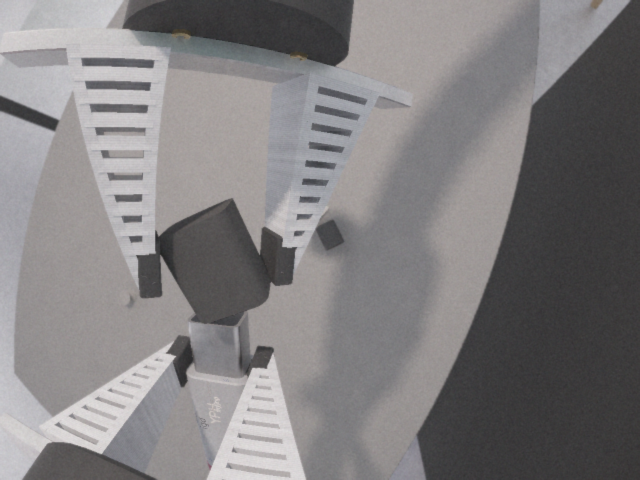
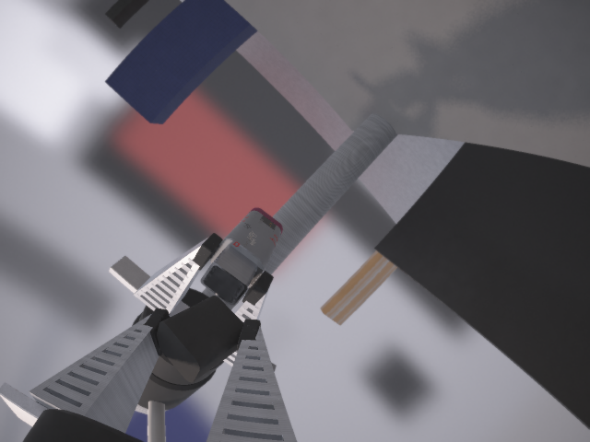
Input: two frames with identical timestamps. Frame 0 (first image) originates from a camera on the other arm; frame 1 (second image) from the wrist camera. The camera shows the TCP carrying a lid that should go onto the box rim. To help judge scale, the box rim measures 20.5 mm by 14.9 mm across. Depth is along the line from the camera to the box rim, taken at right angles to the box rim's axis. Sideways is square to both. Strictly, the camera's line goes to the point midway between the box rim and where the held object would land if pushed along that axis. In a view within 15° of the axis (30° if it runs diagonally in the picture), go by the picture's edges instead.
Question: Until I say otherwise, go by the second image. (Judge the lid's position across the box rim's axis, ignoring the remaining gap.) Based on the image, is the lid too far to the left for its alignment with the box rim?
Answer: No

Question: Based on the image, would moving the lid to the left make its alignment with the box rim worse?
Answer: No

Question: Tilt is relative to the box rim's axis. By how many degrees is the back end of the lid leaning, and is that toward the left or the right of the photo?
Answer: 23°, toward the left.

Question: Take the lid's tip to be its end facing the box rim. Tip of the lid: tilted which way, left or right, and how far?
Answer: 23° to the right

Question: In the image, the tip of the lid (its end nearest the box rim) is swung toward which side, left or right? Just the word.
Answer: right

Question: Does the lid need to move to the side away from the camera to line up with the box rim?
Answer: No

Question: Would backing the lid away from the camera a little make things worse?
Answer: Yes

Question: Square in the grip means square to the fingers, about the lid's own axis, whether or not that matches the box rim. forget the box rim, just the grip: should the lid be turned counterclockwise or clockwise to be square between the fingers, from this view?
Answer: counterclockwise

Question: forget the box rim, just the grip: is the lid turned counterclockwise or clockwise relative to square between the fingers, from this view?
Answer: clockwise

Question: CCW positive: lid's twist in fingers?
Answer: -31°

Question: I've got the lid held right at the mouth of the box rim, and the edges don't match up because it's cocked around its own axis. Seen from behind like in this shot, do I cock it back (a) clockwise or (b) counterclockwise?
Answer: a

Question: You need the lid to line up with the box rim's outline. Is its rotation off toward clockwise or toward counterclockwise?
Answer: It's off toward counterclockwise.
